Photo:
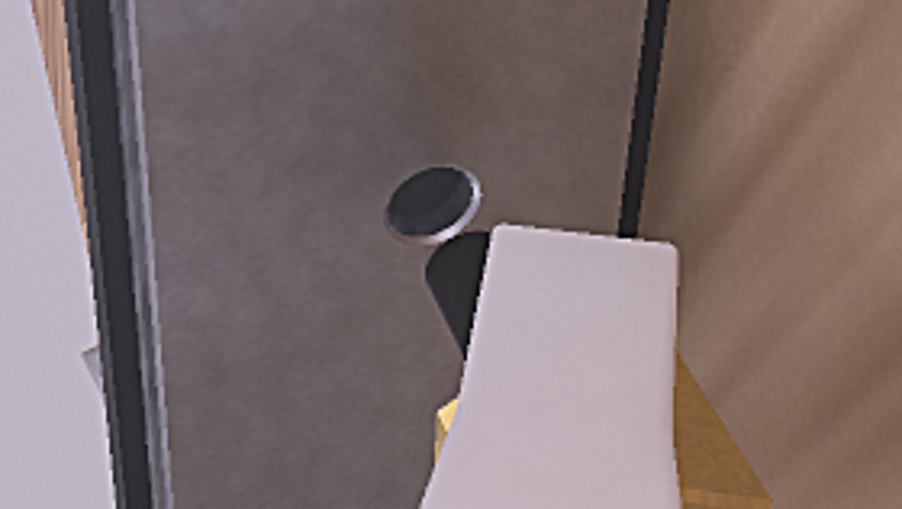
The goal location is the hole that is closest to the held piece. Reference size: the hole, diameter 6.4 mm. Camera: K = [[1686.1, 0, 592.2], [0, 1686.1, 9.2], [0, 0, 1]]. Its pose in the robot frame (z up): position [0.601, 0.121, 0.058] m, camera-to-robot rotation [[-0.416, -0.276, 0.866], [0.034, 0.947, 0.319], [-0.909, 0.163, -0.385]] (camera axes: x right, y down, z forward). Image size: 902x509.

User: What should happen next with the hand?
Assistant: It's lined up and straight, so push it straight in.
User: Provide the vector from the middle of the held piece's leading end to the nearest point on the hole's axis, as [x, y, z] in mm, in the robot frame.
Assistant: [0.1, 0.2, 0.0]
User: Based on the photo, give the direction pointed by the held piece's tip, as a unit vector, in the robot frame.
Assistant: [0.96, -0.29, 0.00]
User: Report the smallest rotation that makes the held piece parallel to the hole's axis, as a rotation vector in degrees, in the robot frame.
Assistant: [0, 0, 0]
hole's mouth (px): (433, 206)
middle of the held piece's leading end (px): (461, 256)
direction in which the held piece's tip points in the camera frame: [-0.41, -0.54, 0.74]
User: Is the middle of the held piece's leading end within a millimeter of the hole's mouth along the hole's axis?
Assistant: no
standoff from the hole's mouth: 5.8 mm
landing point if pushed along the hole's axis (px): (432, 203)
